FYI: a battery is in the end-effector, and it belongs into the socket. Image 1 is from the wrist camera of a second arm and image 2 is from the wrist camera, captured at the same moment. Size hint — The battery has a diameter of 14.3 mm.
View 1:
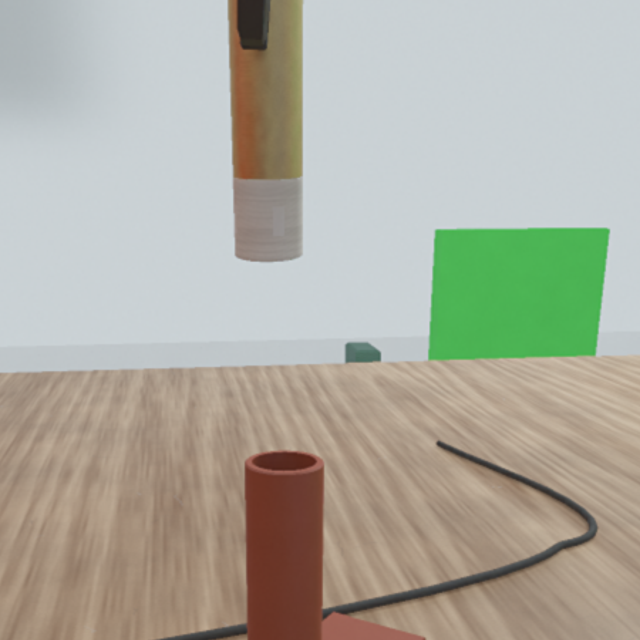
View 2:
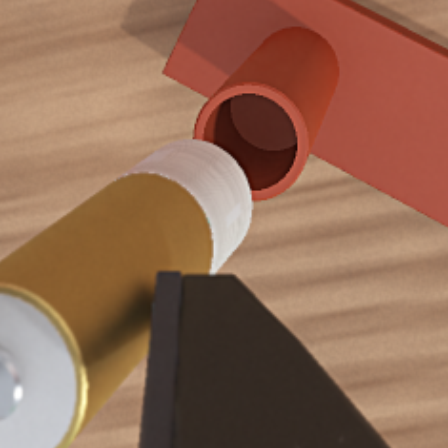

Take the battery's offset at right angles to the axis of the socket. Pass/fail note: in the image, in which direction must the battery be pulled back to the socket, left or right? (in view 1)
Right
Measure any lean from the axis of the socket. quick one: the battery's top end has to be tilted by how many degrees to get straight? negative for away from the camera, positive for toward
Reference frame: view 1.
-6°
